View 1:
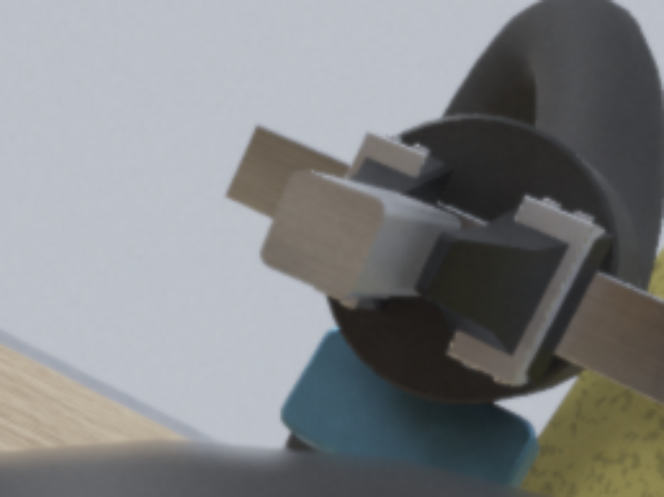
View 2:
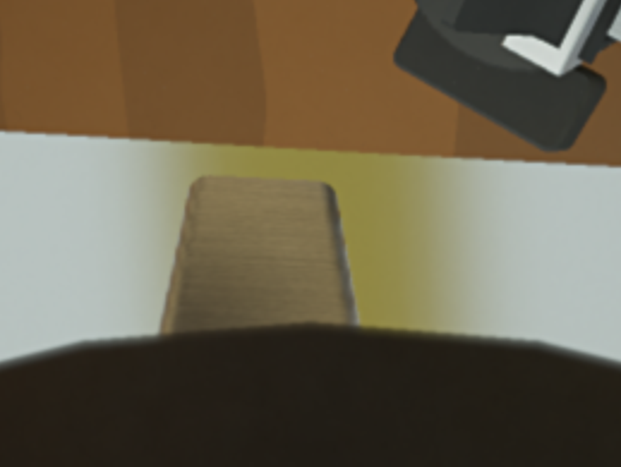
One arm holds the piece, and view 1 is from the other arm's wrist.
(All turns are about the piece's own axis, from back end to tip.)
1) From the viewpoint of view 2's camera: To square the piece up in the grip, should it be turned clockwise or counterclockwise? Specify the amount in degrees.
counterclockwise, 2 deg
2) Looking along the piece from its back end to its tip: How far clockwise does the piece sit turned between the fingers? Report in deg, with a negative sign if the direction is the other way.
2
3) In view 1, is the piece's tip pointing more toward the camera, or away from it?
toward
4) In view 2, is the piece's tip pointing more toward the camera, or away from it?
away
